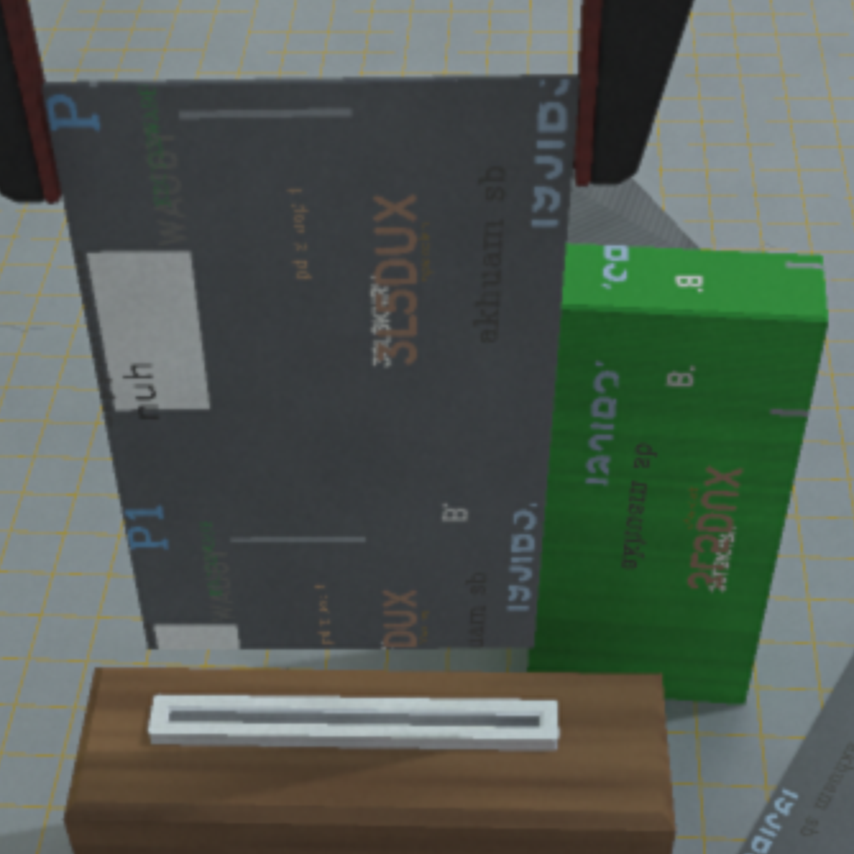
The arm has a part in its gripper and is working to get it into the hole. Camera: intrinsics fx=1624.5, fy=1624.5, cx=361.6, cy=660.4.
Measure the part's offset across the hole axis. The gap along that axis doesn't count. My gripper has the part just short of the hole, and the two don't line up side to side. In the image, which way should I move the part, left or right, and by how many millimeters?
Right, 1 mm
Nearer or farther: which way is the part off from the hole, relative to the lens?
Nearer
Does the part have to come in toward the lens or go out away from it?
out
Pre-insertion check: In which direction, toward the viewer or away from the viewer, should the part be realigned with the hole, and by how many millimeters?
Away from the viewer, 1 mm
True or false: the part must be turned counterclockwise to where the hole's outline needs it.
False
